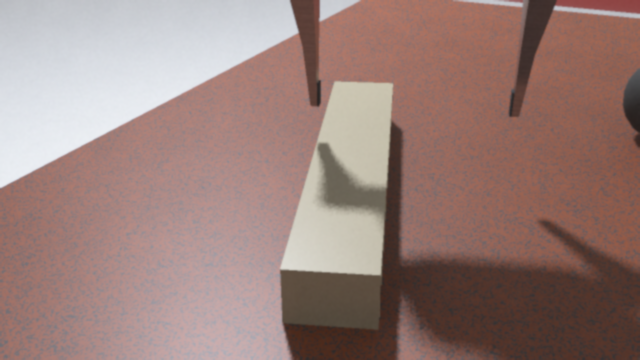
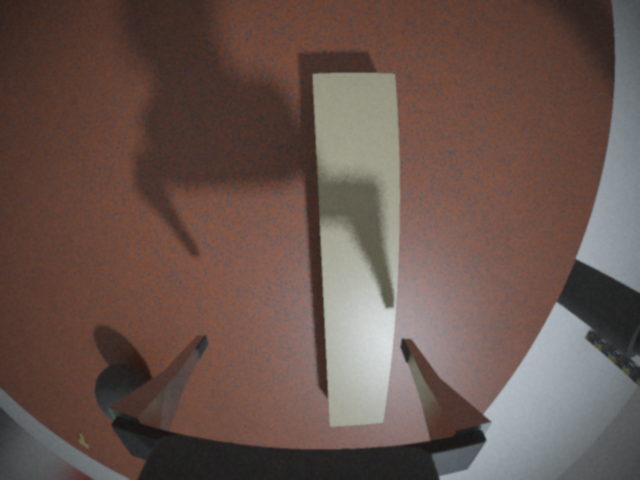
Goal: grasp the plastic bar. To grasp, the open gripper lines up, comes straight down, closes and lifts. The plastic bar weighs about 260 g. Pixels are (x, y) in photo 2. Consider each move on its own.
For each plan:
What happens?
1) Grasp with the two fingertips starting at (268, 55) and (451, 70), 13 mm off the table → The fingers miss it, and close on air.
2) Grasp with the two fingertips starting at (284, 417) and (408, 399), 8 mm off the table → A finger catches its edge, and pushes it aside.
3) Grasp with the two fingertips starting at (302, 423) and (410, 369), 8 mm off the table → It slips out as the fingers close.
